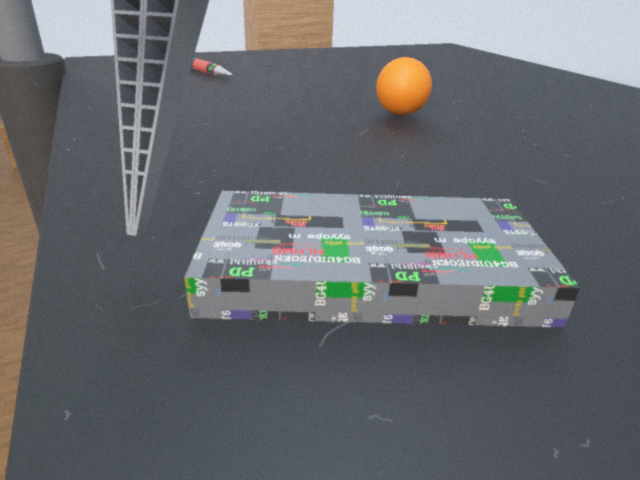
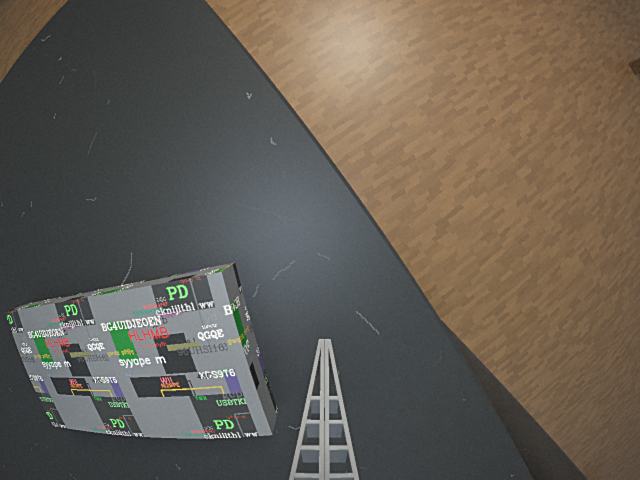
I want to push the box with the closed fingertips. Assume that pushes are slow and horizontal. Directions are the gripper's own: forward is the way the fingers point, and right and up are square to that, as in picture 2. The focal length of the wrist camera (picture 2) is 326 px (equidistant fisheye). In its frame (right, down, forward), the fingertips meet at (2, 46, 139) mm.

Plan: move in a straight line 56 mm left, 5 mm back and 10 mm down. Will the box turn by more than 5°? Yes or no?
No
